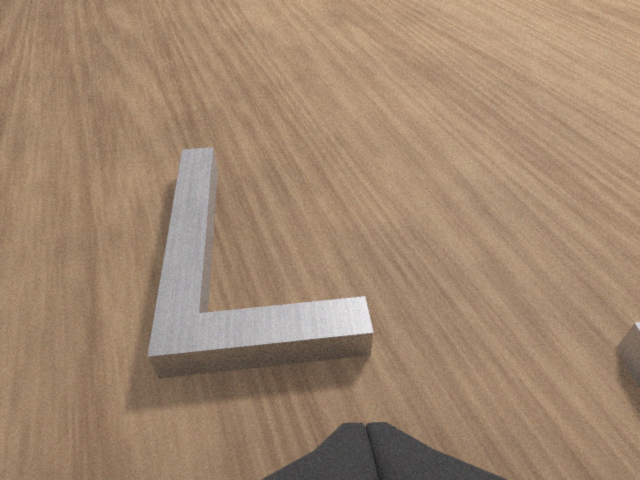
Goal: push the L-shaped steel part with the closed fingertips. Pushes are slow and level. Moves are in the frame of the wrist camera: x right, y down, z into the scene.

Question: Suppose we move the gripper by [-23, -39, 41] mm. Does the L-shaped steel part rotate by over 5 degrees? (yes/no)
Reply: yes

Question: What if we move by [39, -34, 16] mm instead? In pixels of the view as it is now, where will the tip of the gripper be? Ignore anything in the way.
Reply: [485, 313]
